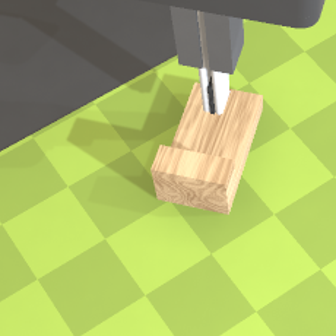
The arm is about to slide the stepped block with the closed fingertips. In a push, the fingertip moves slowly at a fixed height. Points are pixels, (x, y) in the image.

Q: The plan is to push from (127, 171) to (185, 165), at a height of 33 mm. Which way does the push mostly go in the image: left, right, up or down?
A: right

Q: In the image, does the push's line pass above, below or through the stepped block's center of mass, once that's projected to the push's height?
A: Below it

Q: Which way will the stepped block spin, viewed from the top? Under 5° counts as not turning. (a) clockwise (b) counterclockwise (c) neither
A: b
